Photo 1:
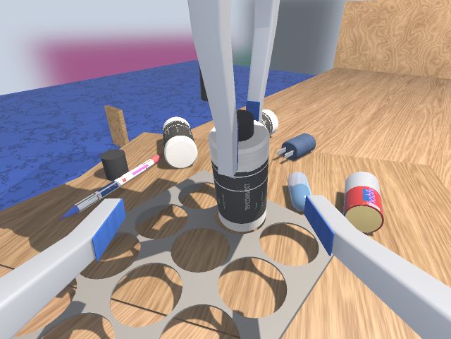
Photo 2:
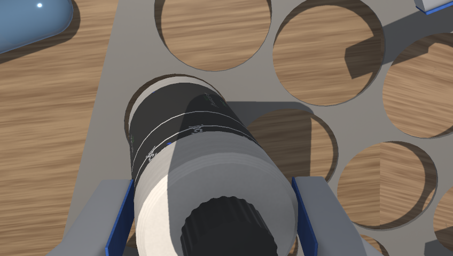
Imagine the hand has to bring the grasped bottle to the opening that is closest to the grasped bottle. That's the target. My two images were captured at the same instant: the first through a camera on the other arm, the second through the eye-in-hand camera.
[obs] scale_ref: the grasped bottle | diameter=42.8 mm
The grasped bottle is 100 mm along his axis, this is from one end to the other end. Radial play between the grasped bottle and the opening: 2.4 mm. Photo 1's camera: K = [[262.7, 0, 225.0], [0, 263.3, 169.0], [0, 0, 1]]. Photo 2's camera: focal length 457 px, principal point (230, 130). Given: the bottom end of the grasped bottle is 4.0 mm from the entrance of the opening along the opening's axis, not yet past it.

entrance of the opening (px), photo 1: (239, 215)
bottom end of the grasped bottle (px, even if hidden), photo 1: (242, 213)
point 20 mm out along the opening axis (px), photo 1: (240, 198)
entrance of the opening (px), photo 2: (178, 126)
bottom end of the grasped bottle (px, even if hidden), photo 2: (179, 124)
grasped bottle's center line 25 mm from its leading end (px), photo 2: (187, 145)
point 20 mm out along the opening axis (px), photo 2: (174, 143)
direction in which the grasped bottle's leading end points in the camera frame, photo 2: [-0.23, -0.33, 0.92]
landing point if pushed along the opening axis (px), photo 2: (180, 121)
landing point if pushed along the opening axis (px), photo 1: (242, 216)

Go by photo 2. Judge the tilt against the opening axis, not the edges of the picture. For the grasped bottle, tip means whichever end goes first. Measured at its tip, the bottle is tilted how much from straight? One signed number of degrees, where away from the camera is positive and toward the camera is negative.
+3.6°

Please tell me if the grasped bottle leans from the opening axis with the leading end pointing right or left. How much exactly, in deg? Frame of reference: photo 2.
10.8 degrees left

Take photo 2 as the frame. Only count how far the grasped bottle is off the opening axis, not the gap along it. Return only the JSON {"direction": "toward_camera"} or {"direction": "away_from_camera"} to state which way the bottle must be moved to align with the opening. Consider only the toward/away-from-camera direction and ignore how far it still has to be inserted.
{"direction": "away_from_camera"}

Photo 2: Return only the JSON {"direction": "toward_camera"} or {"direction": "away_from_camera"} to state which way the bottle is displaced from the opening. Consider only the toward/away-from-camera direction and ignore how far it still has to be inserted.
{"direction": "toward_camera"}

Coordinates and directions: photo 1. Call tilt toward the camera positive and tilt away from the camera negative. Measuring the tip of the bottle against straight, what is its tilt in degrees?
-11.1°
